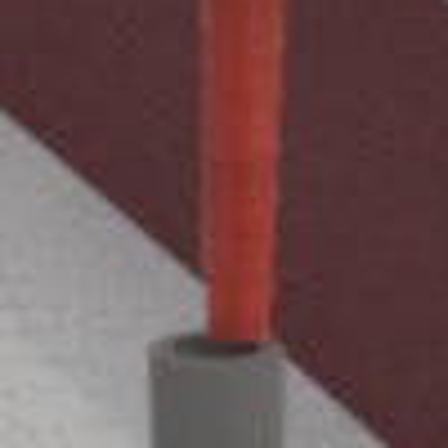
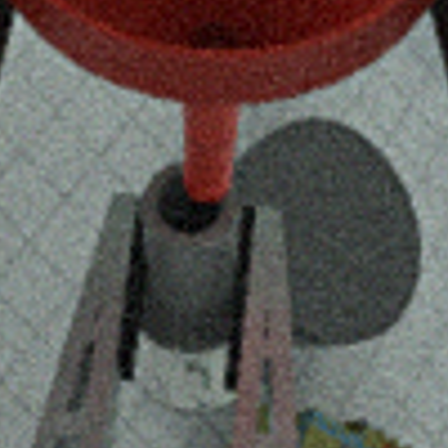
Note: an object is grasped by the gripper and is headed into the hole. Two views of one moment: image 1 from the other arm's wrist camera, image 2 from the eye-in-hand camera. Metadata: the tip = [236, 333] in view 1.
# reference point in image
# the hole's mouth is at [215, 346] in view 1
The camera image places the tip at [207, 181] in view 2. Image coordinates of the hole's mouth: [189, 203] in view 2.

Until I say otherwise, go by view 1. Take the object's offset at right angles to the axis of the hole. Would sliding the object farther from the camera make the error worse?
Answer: Yes

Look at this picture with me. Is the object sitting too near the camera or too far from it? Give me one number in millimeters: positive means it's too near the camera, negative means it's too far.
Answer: -3.9 mm

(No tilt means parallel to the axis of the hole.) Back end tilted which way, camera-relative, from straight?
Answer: Away from the camera.

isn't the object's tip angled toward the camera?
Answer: yes

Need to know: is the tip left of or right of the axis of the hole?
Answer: right

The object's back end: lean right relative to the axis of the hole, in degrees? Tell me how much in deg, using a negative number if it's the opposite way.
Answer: 1.3
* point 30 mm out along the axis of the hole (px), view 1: [213, 77]
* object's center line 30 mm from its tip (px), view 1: [241, 70]
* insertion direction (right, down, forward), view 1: [0.01, 0.92, 0.40]
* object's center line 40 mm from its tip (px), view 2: [213, 49]
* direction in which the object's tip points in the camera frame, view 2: [0.00, 0.59, 0.81]
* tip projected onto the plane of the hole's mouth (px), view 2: [207, 182]
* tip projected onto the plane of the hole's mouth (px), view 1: [236, 336]
